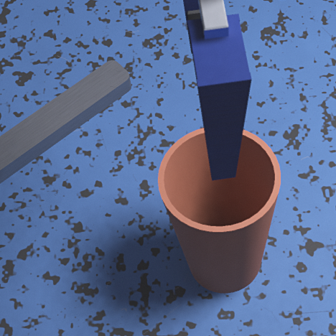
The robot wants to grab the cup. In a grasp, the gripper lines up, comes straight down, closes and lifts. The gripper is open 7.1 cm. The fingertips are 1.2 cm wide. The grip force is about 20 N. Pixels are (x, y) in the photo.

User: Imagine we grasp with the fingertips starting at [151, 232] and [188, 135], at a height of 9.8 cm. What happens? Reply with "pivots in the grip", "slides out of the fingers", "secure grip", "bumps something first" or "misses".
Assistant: slides out of the fingers
